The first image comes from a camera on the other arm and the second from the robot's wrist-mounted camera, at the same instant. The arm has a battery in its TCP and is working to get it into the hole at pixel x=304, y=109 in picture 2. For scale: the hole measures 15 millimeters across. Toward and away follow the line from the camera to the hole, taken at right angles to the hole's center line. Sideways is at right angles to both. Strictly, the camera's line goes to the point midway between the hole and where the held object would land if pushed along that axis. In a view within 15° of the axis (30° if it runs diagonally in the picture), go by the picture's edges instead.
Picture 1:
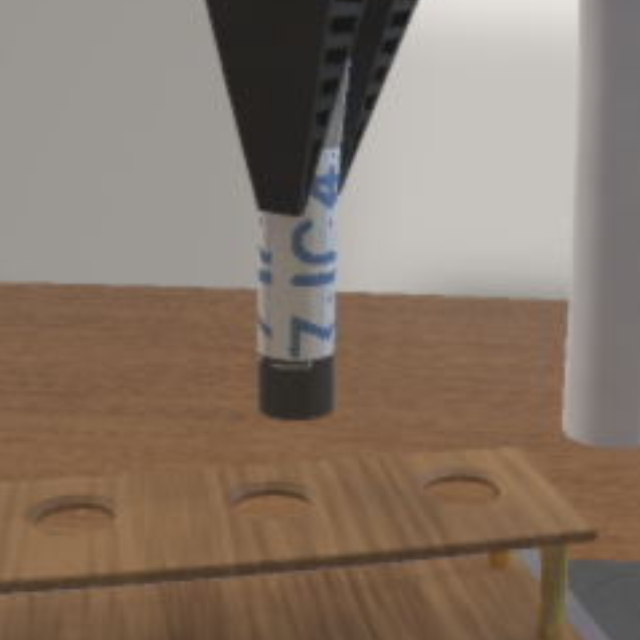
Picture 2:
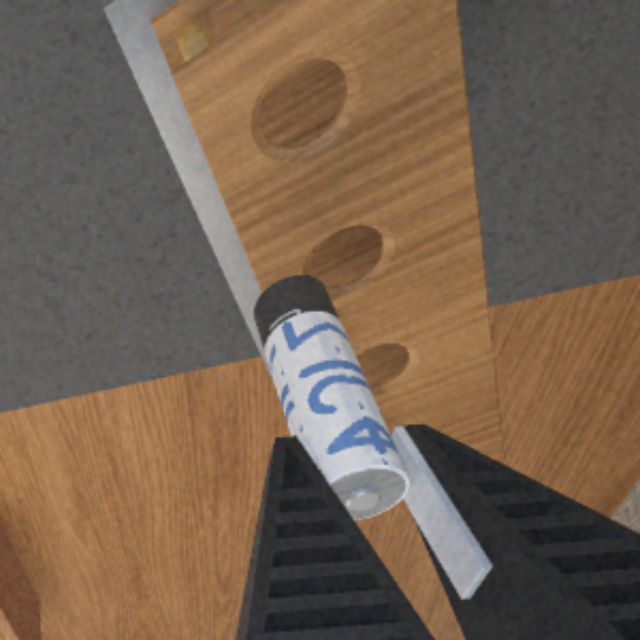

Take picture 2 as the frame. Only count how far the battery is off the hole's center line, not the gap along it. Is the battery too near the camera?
No
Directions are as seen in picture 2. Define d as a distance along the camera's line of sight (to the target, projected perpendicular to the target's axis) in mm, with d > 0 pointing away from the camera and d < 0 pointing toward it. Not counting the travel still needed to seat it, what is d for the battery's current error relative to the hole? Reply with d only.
27.9
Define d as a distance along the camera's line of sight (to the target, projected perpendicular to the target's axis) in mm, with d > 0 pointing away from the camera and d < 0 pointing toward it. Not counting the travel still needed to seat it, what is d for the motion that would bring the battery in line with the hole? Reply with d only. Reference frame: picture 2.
-27.9
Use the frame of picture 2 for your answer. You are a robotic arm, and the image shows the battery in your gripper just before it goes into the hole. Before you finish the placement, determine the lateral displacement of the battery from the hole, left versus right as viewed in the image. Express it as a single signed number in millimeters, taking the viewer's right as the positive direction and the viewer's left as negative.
-16.7 mm
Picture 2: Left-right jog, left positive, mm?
-16.7 mm
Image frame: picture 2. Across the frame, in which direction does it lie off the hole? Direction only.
left
